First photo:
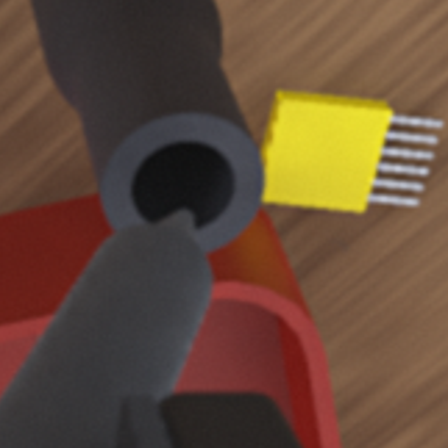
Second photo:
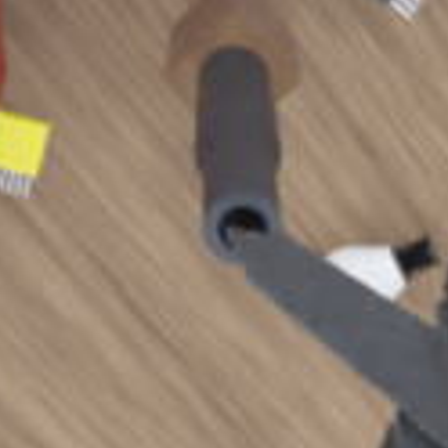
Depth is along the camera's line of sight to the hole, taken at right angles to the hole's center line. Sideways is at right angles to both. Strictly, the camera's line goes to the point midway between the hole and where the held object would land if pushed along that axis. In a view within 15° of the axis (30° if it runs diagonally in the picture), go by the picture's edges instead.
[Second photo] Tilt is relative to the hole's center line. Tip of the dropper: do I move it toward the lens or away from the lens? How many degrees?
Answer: Toward the lens, 12.7°

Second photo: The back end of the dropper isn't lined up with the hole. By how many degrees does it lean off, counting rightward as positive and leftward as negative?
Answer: +15.8°

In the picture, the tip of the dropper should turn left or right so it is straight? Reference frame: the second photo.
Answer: right

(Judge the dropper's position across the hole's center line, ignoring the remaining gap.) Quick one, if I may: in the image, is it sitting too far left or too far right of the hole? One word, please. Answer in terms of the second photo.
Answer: left
